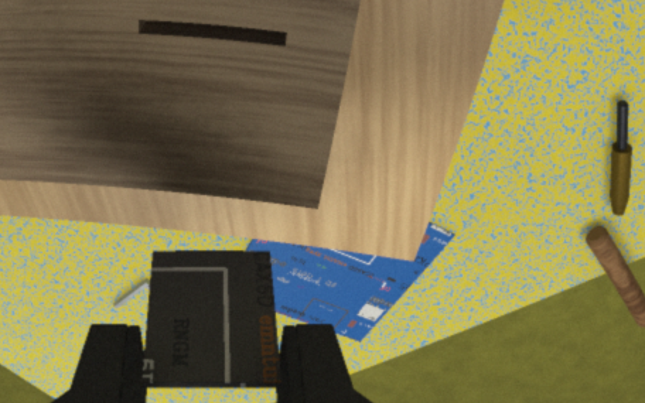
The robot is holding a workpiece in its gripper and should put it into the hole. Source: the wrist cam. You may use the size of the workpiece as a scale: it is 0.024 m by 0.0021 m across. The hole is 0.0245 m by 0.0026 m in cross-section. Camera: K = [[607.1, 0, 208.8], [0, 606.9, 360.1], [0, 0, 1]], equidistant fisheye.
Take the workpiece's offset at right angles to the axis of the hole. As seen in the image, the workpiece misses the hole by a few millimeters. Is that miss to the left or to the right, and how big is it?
To the right, 8.3 mm

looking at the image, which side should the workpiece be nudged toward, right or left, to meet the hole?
left

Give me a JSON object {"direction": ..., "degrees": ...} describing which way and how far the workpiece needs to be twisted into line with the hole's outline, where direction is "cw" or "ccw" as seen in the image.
{"direction": "cw", "degrees": 2.6}

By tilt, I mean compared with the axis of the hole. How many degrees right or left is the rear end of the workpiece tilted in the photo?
6.9° right.

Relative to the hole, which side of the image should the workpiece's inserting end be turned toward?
Right

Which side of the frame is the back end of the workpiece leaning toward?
Right

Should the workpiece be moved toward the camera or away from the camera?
toward the camera

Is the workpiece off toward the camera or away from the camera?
away from the camera

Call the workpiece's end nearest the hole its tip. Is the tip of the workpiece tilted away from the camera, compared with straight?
No
